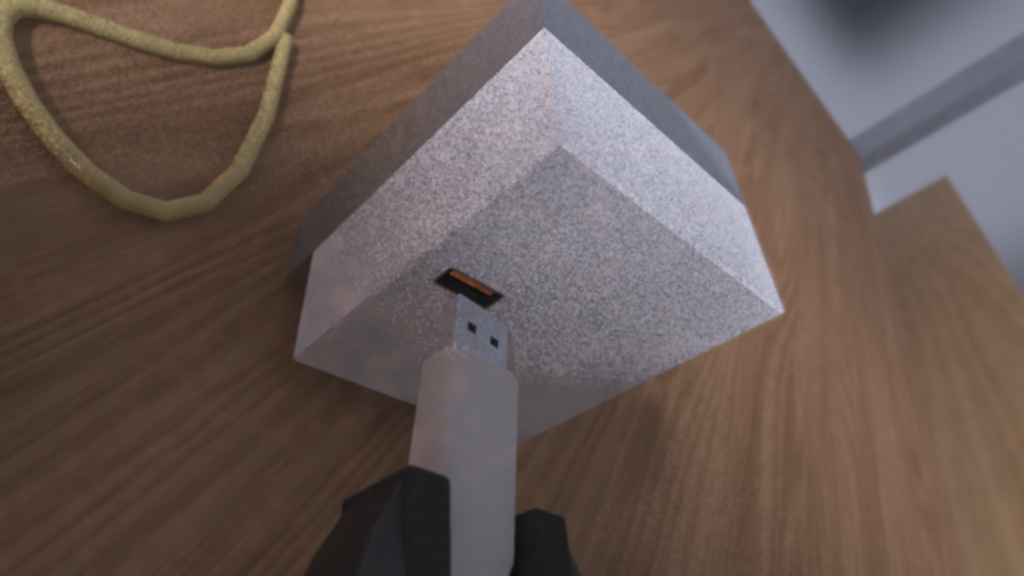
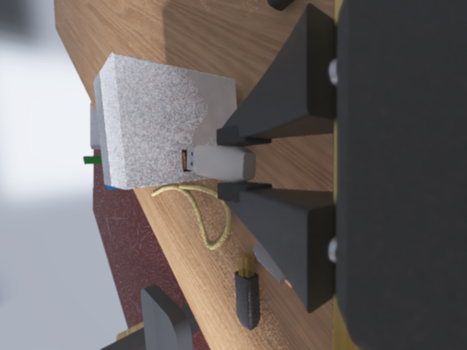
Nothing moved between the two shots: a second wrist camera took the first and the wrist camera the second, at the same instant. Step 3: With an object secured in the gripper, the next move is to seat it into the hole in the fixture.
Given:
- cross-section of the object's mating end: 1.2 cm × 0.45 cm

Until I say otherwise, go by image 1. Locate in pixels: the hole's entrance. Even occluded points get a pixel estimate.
(469, 288)

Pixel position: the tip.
(476, 314)

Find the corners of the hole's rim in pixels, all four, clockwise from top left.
(433, 281), (451, 268), (502, 296), (485, 307)

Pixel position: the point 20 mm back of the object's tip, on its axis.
(467, 413)

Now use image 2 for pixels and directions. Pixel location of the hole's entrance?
(186, 160)

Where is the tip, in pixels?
(190, 158)

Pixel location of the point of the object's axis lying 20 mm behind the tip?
(210, 160)

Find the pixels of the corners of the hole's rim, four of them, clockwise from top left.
(181, 150), (189, 149), (190, 170), (183, 171)

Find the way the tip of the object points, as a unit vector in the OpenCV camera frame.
[-0.65, -0.12, 0.75]

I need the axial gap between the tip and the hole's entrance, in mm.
5

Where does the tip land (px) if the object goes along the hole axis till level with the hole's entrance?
(185, 158)

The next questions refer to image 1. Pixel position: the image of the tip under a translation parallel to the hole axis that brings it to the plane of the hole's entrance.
(475, 290)

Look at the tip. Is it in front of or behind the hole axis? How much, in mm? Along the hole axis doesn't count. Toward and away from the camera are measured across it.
0 mm

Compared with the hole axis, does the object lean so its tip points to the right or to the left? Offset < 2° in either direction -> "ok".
right

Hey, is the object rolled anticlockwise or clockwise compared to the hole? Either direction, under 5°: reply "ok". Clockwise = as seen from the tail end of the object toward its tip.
ok

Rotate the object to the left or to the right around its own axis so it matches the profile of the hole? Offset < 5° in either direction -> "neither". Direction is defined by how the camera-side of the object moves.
neither

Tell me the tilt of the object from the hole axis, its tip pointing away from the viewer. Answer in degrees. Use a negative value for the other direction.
3.7

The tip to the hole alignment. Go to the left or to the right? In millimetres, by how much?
1 mm left
